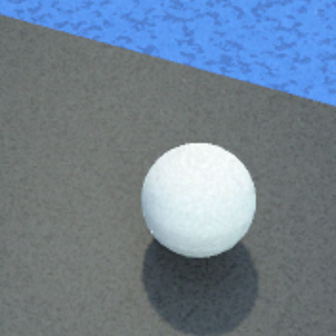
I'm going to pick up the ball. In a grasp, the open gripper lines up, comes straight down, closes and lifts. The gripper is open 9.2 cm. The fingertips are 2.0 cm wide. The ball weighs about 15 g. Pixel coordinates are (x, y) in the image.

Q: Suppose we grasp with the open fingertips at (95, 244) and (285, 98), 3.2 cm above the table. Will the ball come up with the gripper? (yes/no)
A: no
